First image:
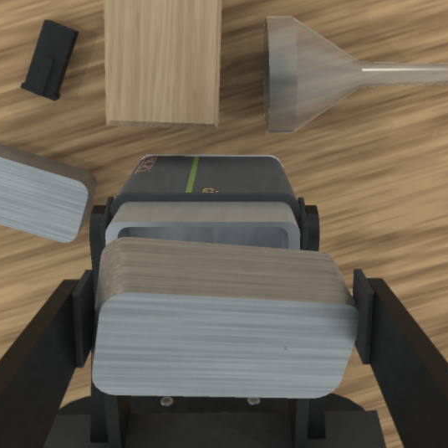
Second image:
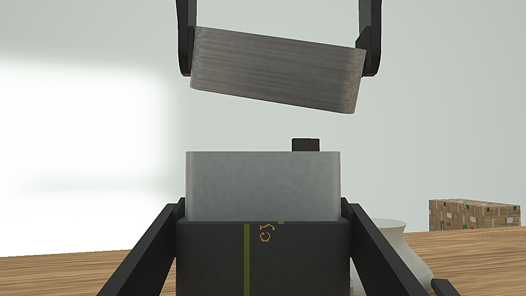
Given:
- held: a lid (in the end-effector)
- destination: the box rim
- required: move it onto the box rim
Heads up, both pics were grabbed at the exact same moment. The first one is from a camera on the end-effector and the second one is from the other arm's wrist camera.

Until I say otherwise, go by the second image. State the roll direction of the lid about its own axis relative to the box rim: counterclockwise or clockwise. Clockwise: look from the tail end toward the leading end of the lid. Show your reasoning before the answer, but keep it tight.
Across its leading end, its midline runs from (198, 85) to (353, 110)
Matched to the box rim, that would run from (195, 86) to (352, 109)
So it's rolled about 9° clockwise
Answer: clockwise

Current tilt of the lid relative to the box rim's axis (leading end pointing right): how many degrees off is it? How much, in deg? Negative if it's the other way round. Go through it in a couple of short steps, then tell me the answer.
Leading end at (273, 97)
10 mm back along its center line: (278, 68)
If it were straight, that would be at (273, 69)
The difference has a component of 4.1 px right
At about 2.88 px/mm, that's 4.1 / 2.88 = 1.4 mm
Its tail end leans asin(1.4 / 10) = 8° that way, so its leading end points left
Answer: -8

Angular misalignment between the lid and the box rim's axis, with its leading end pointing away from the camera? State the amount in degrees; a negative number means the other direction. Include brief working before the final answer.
Leading end at (273, 97)
10 mm back along its center line: (278, 68)
If it were straight, that would be at (273, 69)
The difference has a component of 2.0 px toward the camera
At about 0.72 px/mm, that's 2.0 / 0.72 = 2.8 mm
Its tail end leans asin(2.8 / 10) = 16° that way, so its leading end points away from the camera
Answer: 16

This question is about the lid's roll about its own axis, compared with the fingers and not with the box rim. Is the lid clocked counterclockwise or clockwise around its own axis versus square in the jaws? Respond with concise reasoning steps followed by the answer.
Across its leading end, its midline runs from (198, 85) to (353, 110)
Square in the fingers, that would run from (194, 86) to (351, 108)
So it's rolled about 11° clockwise
Answer: clockwise
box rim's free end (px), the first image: (203, 263)
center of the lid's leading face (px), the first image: (217, 292)
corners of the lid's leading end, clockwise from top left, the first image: (103, 234), (341, 252), (313, 340), (91, 331)
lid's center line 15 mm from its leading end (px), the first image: (226, 334)
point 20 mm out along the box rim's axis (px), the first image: (201, 291)
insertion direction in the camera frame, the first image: [-0.05, -0.24, 0.97]
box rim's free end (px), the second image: (262, 153)
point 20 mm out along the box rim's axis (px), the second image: (262, 96)
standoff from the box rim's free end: 19.3 mm
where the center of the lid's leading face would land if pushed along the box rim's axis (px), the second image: (273, 152)
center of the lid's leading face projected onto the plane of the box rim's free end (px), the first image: (218, 265)
